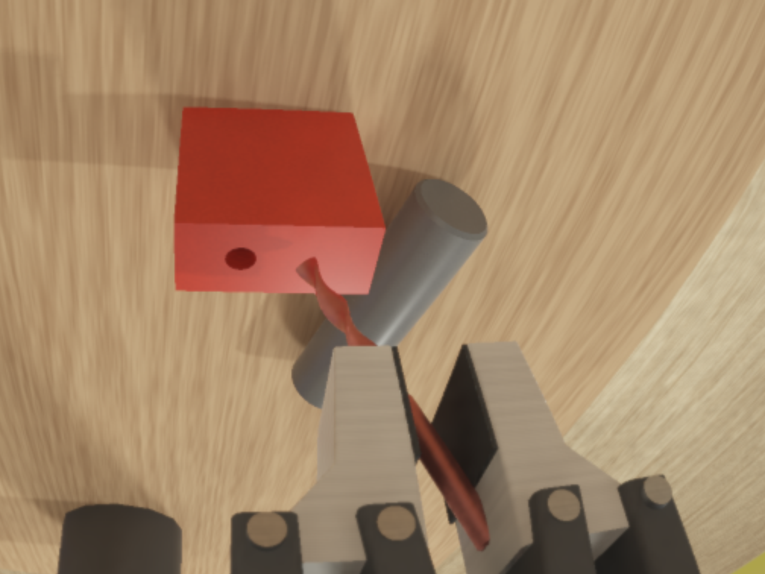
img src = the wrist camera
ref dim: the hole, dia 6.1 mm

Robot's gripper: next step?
Tilt the grasped drill bit's back end 22° left, pivoting on its leading end. Shift the grasped drill bit 0.0122 m left and 0.0016 m to the far side. Then guide it straight in.
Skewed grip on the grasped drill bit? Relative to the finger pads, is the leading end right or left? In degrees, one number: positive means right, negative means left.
-22
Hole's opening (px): x=240, y=258
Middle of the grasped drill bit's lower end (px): x=305, y=264
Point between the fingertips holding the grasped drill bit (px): x=414, y=390
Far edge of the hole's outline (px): x=242, y=269
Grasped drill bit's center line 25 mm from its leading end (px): x=372, y=363
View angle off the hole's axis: 45°
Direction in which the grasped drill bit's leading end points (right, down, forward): [-0.37, -0.63, 0.68]
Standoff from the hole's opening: 0.0044 m
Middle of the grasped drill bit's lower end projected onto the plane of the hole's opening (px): x=303, y=247
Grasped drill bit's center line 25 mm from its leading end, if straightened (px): x=318, y=373
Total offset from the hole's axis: 0.0123 m
